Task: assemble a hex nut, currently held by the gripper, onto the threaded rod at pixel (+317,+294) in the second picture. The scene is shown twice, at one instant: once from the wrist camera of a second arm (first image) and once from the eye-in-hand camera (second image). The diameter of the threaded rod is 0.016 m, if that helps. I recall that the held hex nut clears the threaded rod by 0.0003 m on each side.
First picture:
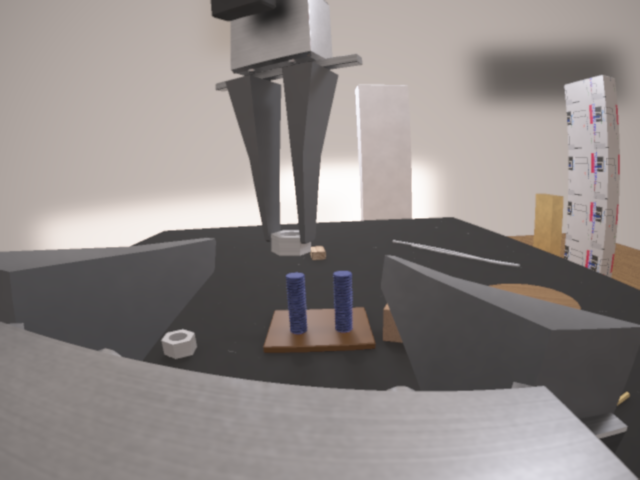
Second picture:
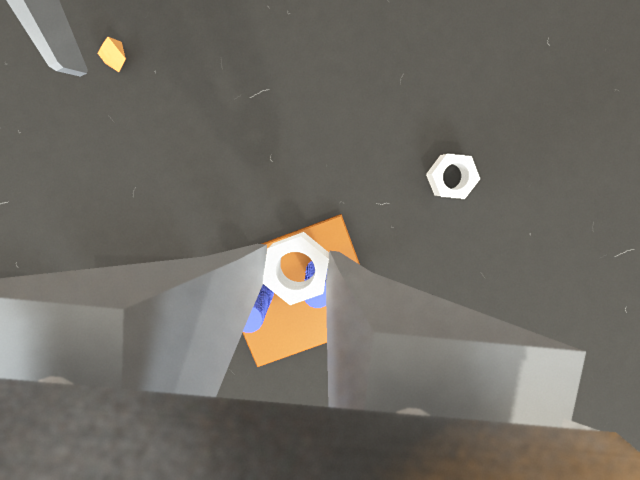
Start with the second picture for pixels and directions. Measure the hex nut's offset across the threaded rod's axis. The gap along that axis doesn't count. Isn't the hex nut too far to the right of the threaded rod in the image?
No

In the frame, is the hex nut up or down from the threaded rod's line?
It's up from the line in the frame.

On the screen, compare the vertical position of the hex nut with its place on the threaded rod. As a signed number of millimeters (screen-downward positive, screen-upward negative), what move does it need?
+22 mm
